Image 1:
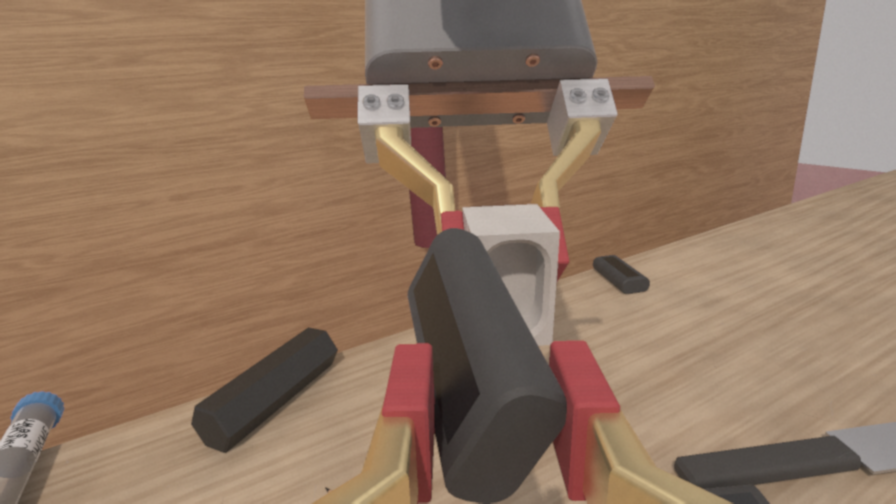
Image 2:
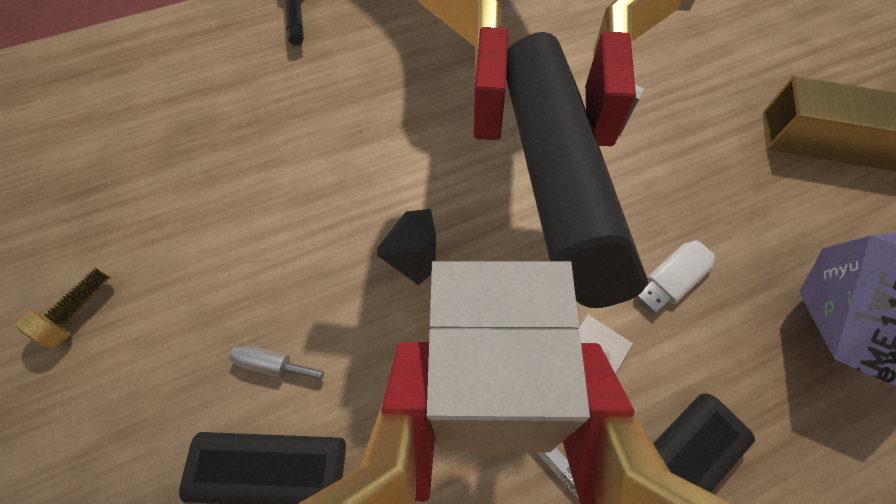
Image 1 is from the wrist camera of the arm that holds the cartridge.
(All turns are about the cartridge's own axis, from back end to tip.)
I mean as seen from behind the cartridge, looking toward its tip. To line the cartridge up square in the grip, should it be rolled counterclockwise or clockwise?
counterclockwise

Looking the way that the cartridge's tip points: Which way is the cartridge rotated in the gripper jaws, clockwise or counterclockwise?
clockwise

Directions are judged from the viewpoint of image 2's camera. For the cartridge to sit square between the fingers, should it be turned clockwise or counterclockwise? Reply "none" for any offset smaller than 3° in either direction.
clockwise
